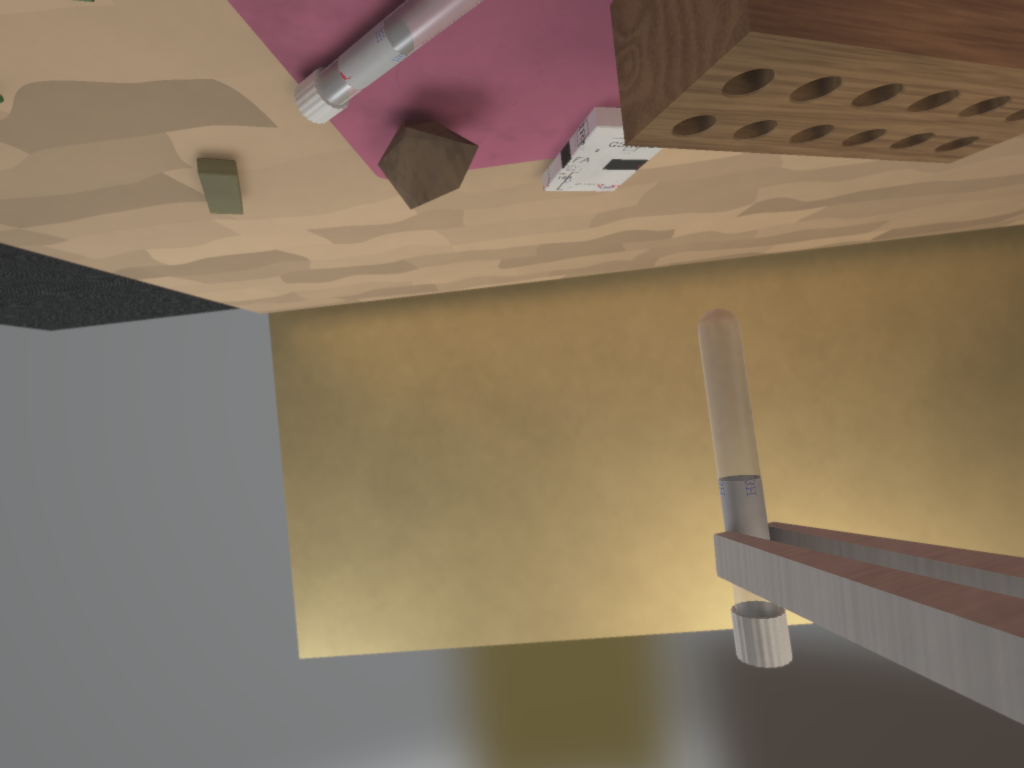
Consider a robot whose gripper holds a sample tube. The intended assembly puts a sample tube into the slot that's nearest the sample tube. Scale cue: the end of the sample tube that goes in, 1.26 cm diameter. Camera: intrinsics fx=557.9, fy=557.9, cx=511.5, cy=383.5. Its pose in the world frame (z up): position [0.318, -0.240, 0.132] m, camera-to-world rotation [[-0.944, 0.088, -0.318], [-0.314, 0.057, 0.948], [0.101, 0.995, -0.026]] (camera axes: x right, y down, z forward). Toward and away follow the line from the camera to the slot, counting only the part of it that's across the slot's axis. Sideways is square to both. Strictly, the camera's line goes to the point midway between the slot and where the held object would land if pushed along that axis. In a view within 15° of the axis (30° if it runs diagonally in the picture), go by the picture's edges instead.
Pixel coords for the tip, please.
(715, 309)
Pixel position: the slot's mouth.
(694, 126)
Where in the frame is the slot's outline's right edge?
(716, 121)
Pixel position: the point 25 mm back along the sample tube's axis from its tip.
(726, 387)
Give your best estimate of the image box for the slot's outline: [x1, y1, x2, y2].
[673, 116, 716, 136]
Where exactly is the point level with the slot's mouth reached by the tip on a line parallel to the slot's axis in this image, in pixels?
(694, 121)
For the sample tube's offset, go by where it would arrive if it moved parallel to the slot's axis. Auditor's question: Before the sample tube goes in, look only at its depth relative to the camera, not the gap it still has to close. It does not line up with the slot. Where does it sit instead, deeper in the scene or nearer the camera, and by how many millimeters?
Nearer the camera, 4.2 mm
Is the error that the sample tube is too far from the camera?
No
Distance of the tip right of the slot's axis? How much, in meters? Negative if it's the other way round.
0.0003
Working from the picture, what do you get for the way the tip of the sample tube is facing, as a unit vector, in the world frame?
[0.00, 0.04, -1.00]
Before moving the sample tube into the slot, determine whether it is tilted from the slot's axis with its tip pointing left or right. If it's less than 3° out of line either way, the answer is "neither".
neither
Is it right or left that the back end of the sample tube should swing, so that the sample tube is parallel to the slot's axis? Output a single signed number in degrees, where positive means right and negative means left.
-1
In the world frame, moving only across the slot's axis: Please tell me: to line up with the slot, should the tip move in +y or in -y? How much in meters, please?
0.0034 m +y
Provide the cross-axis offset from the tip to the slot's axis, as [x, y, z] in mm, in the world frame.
[-2.5, 3.4, 0.0]
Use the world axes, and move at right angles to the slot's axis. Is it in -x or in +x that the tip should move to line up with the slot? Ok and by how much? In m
0.0025 m -x
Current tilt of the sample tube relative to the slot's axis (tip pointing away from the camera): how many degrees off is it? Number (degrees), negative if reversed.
2
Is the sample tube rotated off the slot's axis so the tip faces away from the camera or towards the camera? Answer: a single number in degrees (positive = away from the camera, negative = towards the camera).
2
